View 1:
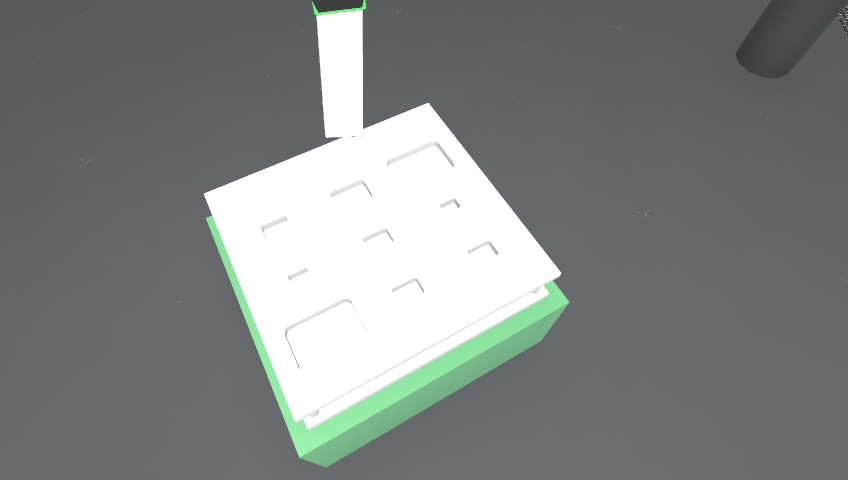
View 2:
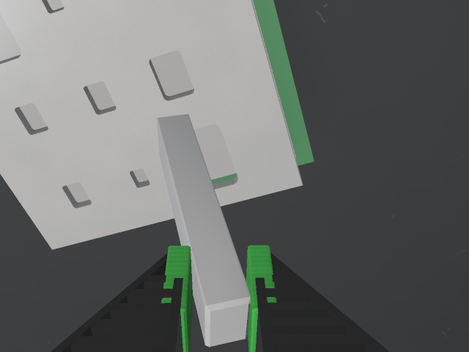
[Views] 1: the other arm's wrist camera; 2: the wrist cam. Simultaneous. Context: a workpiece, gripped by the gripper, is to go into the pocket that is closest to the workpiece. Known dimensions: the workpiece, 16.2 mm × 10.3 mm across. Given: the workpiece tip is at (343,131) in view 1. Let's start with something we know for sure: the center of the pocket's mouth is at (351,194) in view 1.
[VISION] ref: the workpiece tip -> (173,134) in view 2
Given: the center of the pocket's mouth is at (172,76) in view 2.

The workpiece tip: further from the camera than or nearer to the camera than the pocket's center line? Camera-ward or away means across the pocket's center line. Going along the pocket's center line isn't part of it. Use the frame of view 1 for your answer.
Further

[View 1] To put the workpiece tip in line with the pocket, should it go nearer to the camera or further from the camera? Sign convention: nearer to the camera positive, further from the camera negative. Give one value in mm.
3.5

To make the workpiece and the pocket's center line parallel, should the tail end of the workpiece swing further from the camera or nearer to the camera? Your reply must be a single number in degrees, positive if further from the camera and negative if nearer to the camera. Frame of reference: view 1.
-13.5

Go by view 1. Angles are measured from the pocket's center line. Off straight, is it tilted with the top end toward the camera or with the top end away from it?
Top away

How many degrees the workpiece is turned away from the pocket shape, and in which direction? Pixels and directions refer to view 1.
17.7° clockwise

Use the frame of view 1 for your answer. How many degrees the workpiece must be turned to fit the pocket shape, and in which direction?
17.7° counterclockwise

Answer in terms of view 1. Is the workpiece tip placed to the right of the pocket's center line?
Yes

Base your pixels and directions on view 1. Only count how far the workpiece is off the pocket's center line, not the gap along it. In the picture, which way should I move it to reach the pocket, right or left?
left

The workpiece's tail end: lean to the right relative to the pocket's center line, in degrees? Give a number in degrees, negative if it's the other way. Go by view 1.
8.5
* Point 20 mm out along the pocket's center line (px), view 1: (345,170)
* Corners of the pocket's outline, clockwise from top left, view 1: (329,192), (362,178), (373,196), (339,211)
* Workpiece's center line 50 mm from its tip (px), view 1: (339,14)
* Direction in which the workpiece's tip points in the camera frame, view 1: [-0.09, 0.70, 0.71]
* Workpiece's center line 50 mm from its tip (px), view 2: (207,251)
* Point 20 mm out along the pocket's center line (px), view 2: (167,98)
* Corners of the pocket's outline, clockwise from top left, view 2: (147,59), (179,49), (195,92), (165,101)
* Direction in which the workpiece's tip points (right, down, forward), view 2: [-0.25, -0.64, 0.73]
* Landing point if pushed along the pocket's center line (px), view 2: (181,82)
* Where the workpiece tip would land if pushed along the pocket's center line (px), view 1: (355,188)
